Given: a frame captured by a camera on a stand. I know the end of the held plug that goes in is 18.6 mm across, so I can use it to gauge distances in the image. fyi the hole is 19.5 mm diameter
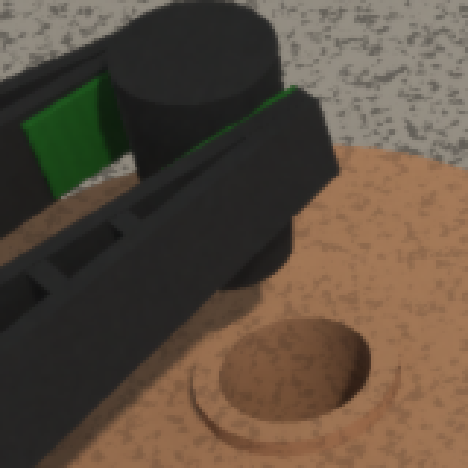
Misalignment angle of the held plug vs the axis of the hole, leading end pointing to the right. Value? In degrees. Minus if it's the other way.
-1

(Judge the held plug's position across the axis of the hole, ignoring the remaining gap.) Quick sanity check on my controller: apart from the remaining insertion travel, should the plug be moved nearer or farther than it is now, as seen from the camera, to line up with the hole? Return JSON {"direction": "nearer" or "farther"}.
{"direction": "nearer"}

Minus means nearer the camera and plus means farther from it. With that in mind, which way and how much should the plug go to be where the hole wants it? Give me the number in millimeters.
-9 mm

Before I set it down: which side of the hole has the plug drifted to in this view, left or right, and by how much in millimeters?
Left, 5 millimeters

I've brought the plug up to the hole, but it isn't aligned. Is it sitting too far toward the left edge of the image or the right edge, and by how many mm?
The left edge, 5 mm

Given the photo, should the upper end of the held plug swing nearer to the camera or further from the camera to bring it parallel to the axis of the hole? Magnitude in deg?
3 degrees further

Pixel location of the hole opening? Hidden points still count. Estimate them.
(295, 368)

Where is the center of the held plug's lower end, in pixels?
(230, 246)

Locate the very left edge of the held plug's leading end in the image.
(167, 258)

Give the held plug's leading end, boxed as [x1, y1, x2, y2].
[166, 203, 294, 290]

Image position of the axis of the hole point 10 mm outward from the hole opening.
(284, 312)

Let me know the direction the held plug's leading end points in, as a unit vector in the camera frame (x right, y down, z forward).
[-0.04, 0.71, 0.70]

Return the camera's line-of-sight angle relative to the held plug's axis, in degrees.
47

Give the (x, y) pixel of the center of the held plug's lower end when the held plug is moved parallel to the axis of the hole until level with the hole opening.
(249, 329)

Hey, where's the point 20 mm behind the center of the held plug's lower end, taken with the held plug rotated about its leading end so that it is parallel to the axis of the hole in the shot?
(203, 123)
